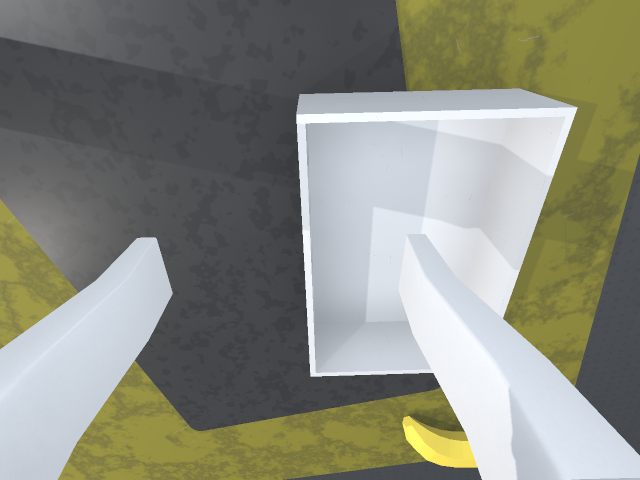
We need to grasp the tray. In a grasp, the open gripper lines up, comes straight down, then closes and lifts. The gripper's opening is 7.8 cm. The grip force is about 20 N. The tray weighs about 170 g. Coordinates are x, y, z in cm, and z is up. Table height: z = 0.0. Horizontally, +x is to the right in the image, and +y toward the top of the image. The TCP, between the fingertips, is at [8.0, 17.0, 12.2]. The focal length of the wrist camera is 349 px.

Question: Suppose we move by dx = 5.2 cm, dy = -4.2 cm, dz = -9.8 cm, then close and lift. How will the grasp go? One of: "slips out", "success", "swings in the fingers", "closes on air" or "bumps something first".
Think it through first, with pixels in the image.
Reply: Open fingertips: [318, 226] and [441, 225]
Their height above the table: 2.3 cm
Way in: a finger hits the tray at [309, 234].
Answer: bumps something first
